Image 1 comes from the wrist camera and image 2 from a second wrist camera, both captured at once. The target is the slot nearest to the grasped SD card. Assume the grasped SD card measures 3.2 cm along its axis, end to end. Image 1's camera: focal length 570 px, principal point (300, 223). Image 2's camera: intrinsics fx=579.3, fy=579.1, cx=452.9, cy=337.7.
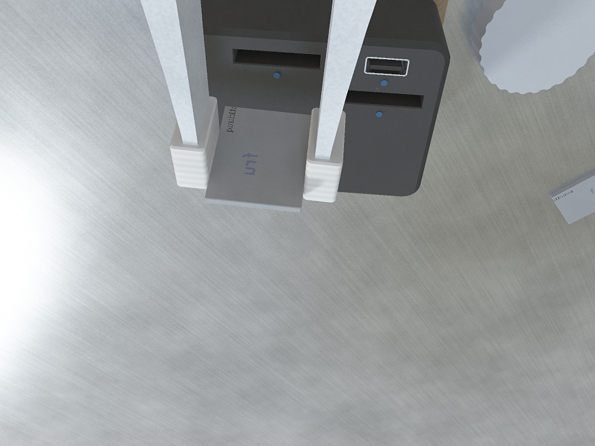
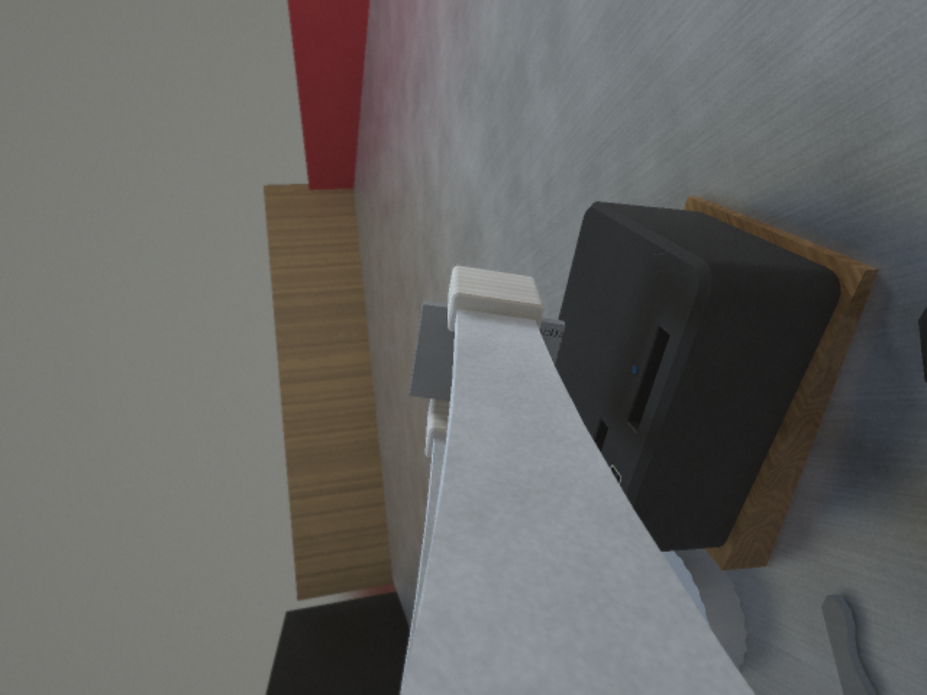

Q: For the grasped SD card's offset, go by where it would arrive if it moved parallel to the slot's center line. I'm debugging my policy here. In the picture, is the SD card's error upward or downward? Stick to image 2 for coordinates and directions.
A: Upward
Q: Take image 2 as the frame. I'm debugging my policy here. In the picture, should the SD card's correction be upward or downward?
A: Downward
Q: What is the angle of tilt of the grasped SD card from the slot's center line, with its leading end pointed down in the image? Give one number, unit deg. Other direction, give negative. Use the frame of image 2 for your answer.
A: 7
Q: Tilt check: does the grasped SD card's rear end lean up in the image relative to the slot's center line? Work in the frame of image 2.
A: yes
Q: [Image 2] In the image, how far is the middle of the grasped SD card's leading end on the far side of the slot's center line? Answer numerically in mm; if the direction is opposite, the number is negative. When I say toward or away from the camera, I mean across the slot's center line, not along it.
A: 3.9
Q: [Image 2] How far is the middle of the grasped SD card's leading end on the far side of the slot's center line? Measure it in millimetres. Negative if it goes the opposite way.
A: 3.9
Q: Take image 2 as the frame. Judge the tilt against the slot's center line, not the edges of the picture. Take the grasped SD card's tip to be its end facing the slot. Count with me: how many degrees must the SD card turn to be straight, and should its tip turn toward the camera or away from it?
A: 11 degrees, away from the camera.
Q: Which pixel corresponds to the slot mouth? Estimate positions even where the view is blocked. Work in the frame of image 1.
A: (277, 59)
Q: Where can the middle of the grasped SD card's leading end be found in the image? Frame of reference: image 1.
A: (268, 112)
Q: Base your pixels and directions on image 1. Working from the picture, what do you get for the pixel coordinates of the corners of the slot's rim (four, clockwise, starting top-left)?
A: (233, 49), (320, 55), (319, 68), (234, 62)
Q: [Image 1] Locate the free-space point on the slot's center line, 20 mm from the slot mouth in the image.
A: (270, 93)
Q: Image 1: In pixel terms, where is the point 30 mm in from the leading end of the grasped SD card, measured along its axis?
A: (254, 199)
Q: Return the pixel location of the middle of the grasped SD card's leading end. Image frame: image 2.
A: (552, 368)
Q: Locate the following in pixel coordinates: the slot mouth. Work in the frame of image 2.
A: (647, 380)
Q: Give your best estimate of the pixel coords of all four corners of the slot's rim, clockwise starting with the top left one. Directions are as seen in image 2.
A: (658, 326), (668, 335), (636, 432), (627, 421)
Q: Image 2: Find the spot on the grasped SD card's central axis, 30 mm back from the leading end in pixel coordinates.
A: (424, 350)
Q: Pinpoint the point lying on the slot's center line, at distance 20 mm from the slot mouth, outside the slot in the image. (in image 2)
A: (570, 380)
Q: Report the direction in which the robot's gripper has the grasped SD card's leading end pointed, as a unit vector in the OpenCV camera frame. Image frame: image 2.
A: [0.99, 0.14, 0.07]
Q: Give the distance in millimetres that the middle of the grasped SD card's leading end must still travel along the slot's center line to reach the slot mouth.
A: 22.5 mm
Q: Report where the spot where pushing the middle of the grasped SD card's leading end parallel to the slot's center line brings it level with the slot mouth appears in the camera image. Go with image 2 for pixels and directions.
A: (637, 370)
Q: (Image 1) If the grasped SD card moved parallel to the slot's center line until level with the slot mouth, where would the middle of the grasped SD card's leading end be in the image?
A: (275, 73)
